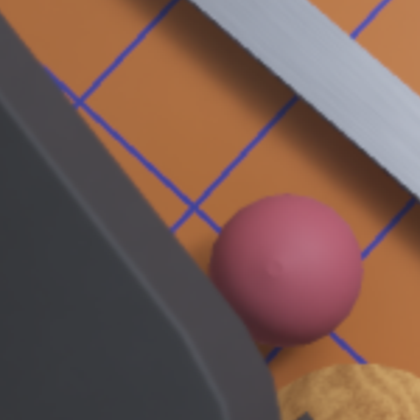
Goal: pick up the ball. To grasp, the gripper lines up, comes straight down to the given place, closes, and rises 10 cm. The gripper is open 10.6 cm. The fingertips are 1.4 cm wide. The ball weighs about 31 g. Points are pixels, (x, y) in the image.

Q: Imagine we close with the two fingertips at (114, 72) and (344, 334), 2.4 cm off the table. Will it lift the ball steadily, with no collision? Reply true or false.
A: true
